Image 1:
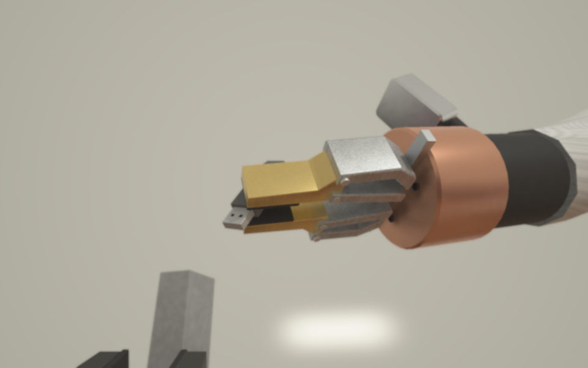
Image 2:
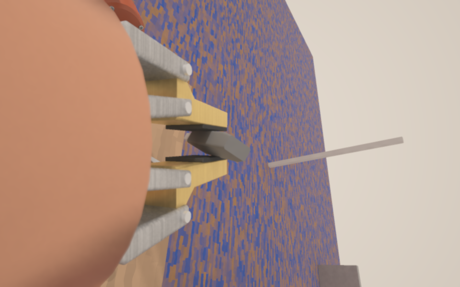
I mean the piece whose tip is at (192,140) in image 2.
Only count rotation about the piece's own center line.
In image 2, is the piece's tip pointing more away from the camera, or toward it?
Away
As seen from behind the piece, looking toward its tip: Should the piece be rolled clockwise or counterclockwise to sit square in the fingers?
Counterclockwise
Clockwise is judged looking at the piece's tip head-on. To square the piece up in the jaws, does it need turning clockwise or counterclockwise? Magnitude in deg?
30° clockwise
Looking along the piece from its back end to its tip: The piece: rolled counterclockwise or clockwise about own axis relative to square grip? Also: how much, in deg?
30° clockwise
